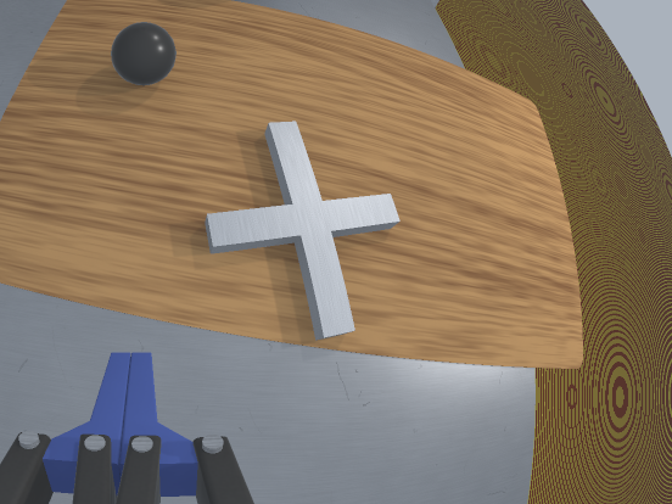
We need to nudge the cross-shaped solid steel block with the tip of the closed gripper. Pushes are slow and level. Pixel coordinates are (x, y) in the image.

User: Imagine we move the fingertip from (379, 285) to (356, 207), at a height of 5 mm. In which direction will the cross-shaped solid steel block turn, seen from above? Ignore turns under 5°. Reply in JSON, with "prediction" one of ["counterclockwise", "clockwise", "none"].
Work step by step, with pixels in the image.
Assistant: In the image, it goes mostly up.
The center of mass is at (308, 221).
The push's line passes right of the center of mass.
Pushing up, right of the center of mass, turns it counterclockwise.
Answer: {"prediction": "counterclockwise"}
